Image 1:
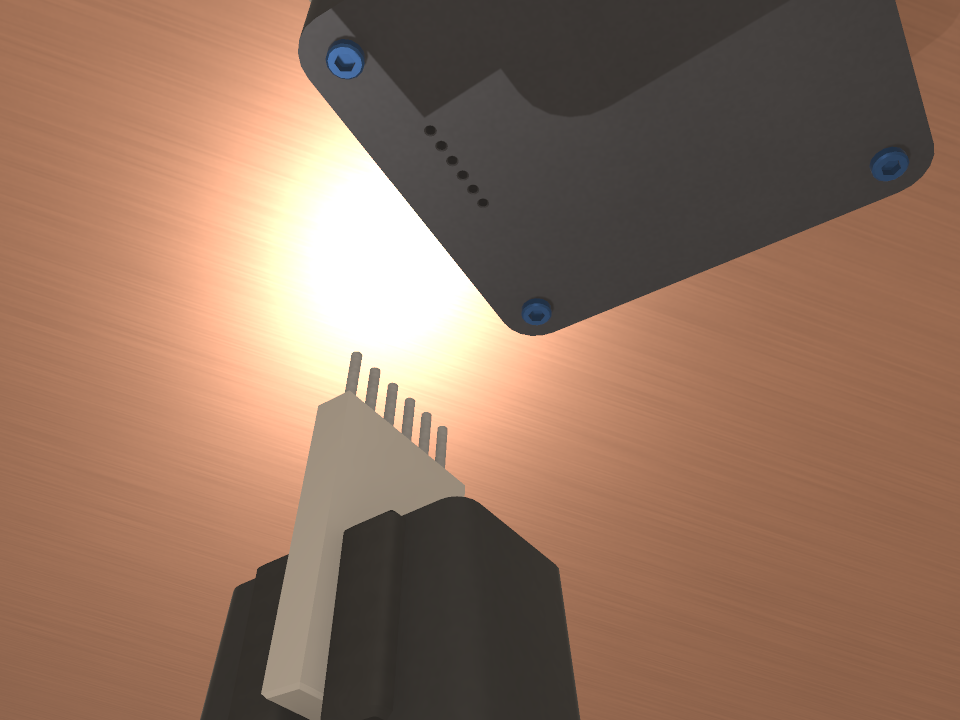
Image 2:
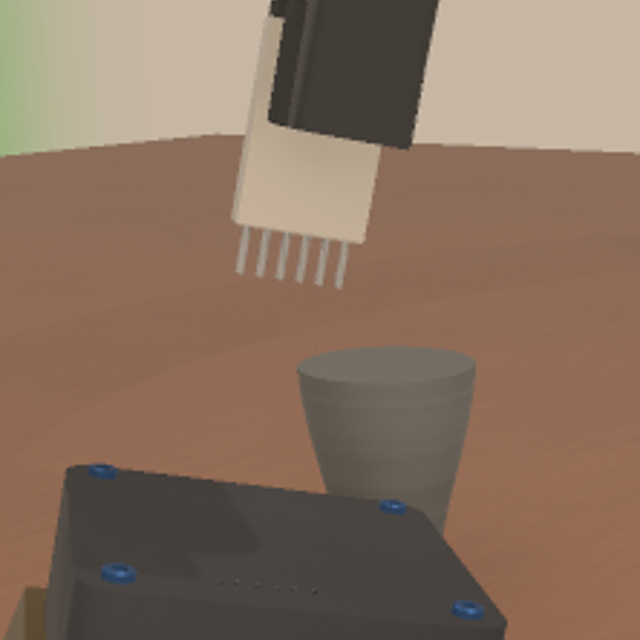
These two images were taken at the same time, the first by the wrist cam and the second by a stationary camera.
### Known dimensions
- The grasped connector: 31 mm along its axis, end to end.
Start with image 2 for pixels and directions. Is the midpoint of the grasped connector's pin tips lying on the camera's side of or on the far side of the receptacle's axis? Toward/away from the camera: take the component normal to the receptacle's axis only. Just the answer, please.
camera's side
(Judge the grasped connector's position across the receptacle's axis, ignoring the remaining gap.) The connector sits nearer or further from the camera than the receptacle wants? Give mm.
Nearer, 2.8 mm.
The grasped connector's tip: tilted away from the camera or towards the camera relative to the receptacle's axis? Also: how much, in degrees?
1° away
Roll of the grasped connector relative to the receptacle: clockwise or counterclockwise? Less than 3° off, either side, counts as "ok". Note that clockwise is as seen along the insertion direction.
counterclockwise
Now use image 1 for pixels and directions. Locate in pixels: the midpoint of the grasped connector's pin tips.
[401, 393]
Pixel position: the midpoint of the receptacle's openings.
[457, 168]
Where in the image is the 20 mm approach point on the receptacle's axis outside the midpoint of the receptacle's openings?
[452, 270]
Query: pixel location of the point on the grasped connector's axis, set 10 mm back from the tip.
[391, 481]
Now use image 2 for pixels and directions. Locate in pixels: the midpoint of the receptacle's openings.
[266, 586]
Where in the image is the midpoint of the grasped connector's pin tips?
[289, 280]
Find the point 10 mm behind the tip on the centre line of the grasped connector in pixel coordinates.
[302, 201]
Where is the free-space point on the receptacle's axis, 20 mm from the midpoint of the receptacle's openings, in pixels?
[292, 440]
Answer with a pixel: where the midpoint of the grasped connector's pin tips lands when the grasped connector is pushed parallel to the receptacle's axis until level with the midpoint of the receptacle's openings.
[235, 588]
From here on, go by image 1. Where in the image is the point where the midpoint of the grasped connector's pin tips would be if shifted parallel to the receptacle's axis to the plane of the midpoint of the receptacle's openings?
[424, 149]
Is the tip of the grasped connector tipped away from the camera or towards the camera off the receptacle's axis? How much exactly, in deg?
1° towards
